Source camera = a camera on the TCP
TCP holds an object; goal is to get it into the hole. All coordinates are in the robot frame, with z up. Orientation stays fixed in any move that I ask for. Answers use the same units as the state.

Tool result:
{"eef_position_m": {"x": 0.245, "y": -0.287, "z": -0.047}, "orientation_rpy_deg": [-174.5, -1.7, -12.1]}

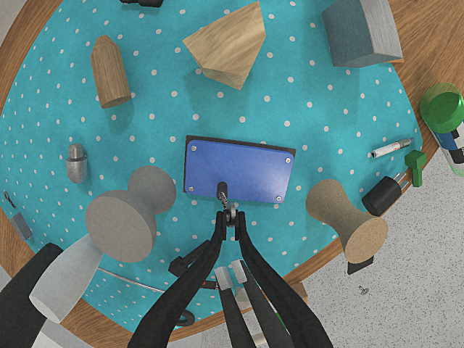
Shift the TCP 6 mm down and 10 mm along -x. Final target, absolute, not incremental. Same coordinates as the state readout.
{"x": 0.235, "y": -0.287, "z": -0.053}
